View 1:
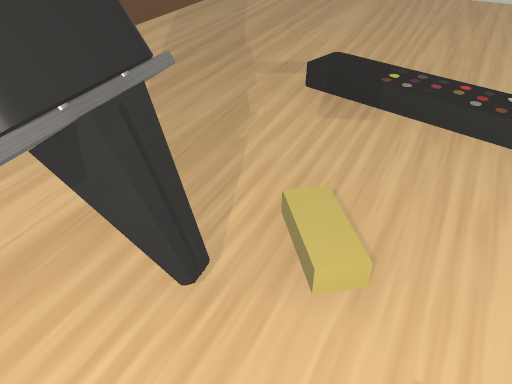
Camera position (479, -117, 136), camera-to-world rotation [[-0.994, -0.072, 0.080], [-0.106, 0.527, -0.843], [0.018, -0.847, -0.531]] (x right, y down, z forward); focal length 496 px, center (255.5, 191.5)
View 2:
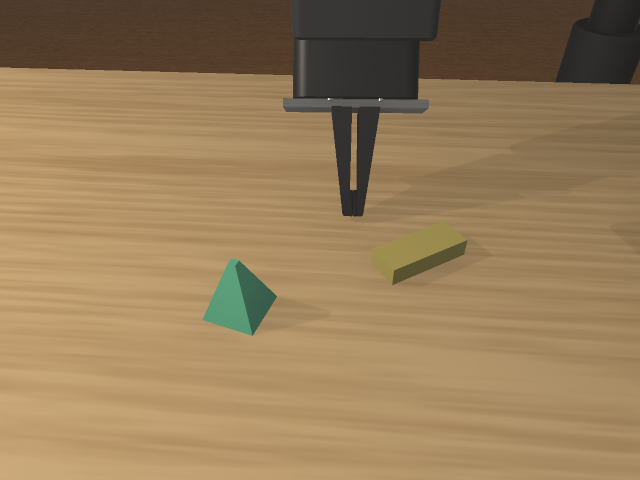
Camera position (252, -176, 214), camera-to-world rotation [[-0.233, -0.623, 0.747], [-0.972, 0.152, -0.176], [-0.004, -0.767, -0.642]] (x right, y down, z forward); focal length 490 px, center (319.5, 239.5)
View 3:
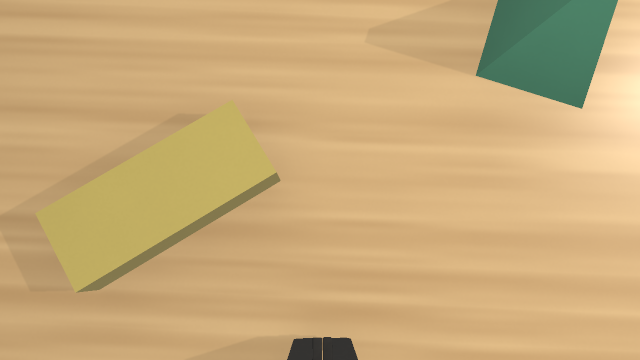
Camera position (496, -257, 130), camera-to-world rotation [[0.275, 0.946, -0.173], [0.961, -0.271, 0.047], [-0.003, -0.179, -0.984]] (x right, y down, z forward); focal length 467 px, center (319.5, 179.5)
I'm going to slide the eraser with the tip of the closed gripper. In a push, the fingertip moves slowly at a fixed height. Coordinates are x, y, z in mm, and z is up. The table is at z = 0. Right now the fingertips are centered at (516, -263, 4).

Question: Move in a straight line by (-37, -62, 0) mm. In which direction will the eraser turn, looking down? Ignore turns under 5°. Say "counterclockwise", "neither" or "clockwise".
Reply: clockwise

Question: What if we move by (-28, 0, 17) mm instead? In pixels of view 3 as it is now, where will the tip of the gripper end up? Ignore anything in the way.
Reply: (289, 238)

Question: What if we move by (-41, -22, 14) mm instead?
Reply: (186, 211)
